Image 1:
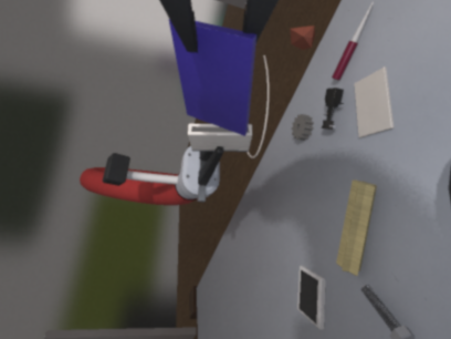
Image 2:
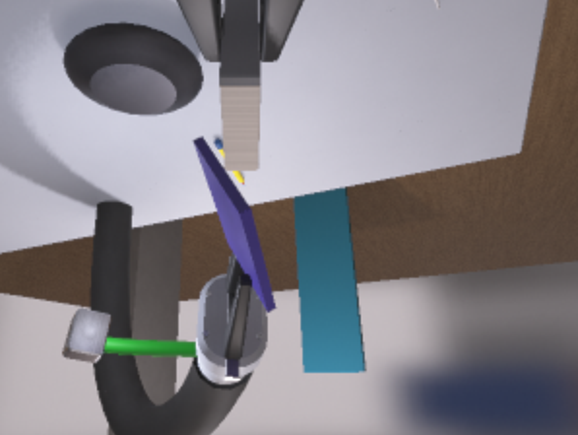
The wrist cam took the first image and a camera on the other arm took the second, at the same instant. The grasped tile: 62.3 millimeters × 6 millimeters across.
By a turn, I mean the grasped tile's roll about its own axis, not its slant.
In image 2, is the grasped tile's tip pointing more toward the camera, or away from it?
Toward
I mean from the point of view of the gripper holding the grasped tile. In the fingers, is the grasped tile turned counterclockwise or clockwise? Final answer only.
Clockwise
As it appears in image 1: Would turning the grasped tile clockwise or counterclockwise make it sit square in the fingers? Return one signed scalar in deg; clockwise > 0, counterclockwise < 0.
-26
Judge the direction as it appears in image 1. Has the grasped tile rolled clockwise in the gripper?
Yes
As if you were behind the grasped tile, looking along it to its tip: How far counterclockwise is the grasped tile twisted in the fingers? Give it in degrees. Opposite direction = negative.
-26
